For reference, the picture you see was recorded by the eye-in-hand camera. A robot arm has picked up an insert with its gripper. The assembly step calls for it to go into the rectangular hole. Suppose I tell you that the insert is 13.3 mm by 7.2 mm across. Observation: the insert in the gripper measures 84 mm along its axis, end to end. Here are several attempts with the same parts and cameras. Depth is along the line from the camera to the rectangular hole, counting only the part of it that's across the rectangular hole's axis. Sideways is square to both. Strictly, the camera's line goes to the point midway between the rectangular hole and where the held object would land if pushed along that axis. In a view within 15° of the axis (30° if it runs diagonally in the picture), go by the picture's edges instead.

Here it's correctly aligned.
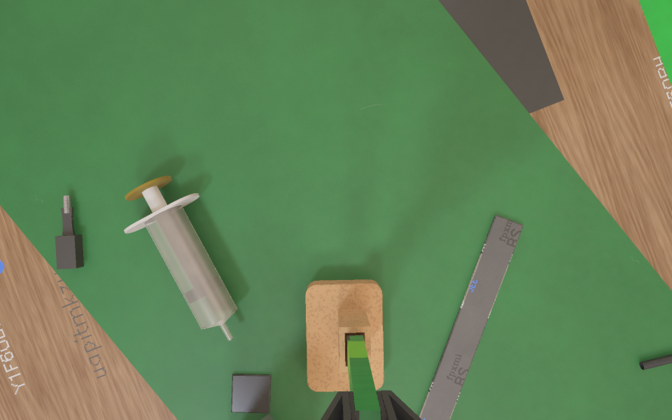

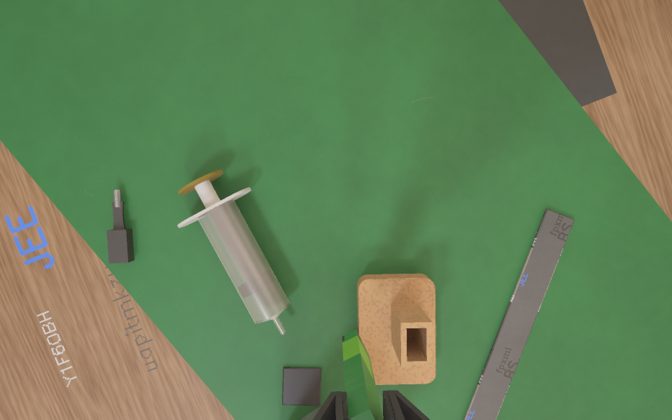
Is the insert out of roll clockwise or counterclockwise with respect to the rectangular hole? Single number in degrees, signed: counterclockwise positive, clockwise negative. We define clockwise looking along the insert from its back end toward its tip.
25
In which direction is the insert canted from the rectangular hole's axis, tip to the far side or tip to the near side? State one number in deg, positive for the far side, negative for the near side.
0
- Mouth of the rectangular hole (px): [416, 344]
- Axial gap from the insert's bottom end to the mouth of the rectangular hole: 1.8 mm

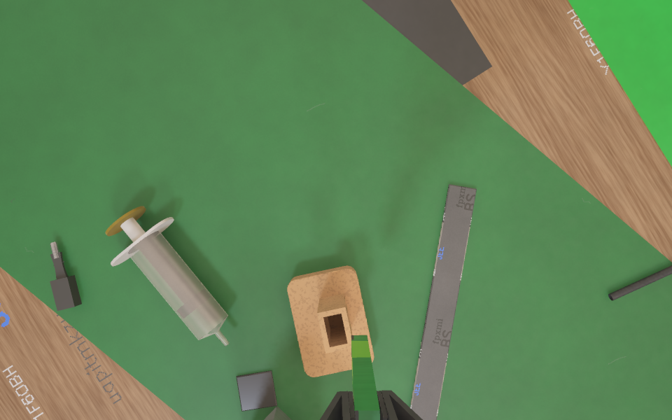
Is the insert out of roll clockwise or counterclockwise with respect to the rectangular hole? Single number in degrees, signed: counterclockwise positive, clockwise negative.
-11
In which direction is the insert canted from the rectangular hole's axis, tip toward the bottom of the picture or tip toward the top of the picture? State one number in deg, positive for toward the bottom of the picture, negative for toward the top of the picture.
0
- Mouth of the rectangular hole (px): [335, 330]
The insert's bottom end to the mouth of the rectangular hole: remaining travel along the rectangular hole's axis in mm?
Can't tell exactly when looking along the axis: about 5 to 32 mm. A side view would settle it.

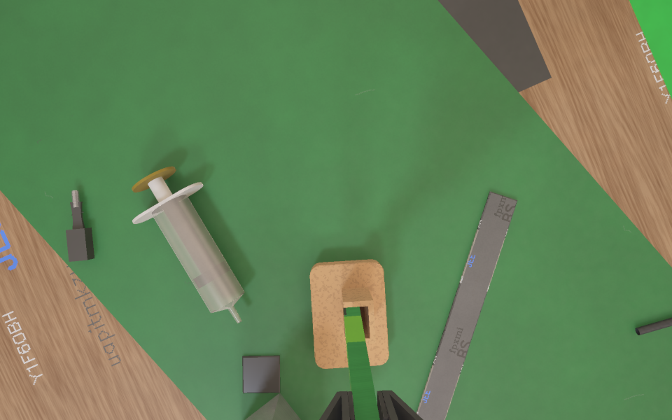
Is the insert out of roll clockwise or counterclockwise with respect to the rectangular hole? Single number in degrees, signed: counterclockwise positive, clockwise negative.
1
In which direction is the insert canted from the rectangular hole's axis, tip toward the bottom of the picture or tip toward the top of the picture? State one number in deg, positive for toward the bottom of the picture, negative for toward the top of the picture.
-11
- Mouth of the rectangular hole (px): [359, 322]
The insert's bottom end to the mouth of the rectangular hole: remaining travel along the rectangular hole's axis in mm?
Can't tell exactly when looking along the axis: about 0 to 22 mm. A side view would settle it.

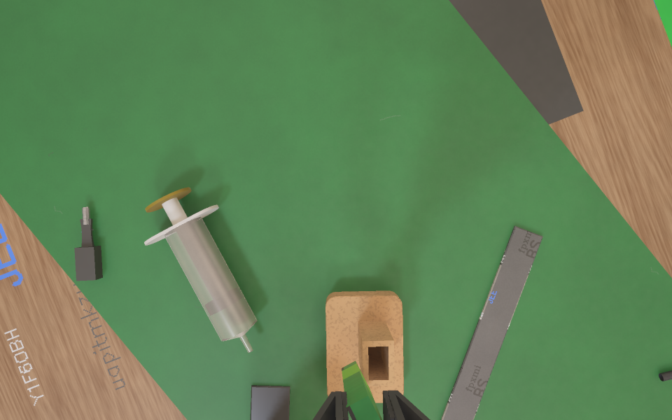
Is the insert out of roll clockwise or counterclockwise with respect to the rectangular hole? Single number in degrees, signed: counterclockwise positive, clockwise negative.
26
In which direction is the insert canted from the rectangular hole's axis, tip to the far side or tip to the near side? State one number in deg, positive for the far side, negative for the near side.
10
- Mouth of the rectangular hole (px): [378, 363]
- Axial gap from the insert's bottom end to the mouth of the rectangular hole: 1.5 mm

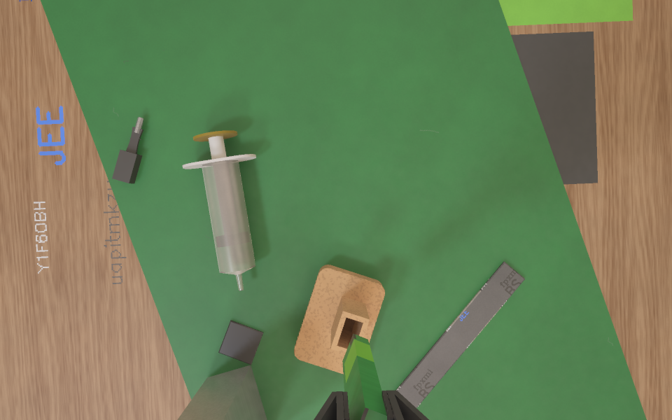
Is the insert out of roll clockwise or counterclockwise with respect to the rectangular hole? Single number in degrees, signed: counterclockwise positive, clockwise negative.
-3
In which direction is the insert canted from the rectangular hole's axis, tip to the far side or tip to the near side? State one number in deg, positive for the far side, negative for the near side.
1
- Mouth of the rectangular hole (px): [350, 334]
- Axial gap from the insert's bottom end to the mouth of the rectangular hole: 29.9 mm

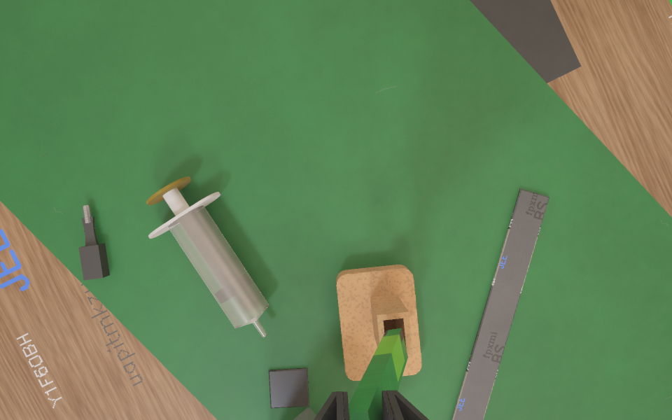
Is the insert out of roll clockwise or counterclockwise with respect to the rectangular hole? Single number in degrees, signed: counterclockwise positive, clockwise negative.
7
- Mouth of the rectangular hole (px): [394, 335]
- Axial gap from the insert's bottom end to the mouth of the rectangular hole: 1.5 mm

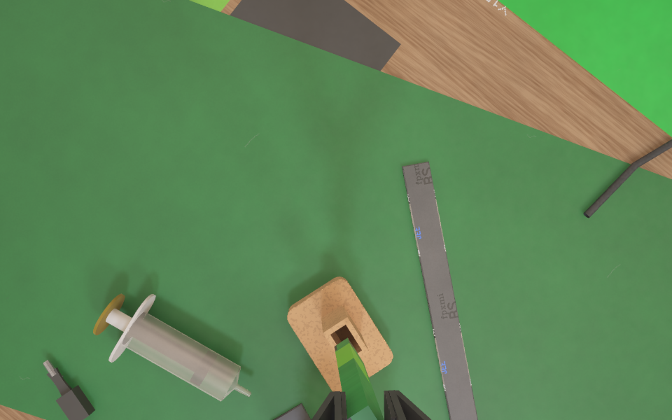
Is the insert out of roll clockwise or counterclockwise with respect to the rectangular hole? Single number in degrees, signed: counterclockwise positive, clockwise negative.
0
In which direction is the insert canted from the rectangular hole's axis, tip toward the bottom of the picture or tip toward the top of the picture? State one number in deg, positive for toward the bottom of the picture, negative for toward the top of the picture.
0
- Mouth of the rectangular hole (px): [346, 342]
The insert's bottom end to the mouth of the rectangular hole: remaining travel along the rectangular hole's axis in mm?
Can't tell exactly when looking along the axis: about 5 to 32 mm. A side view would settle it.
